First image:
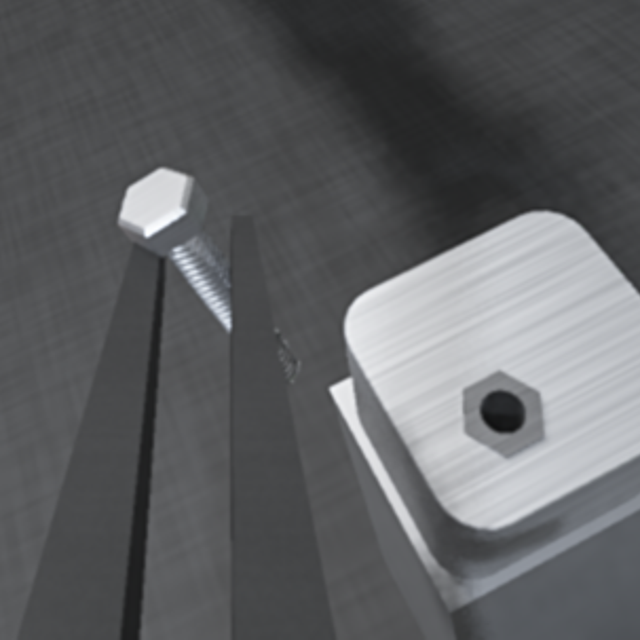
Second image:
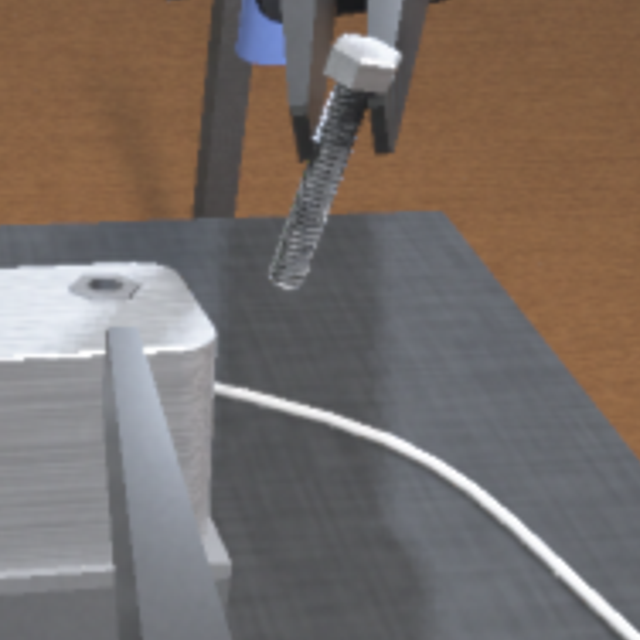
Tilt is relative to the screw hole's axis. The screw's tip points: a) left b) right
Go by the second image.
a
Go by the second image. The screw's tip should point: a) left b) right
b
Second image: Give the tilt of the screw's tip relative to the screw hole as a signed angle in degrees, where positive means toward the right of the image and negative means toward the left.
-12.9°
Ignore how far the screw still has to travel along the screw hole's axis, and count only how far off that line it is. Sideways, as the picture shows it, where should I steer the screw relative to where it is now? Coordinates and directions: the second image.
Further left
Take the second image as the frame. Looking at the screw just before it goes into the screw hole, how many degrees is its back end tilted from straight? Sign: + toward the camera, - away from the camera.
+12.0°
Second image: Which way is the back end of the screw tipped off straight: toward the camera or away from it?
The back end is tipped toward the camera.
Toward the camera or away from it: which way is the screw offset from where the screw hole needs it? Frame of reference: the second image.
Toward
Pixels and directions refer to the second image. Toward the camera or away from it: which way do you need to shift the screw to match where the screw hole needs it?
Away
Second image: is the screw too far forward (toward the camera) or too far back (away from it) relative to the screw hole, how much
too far forward, 15 mm
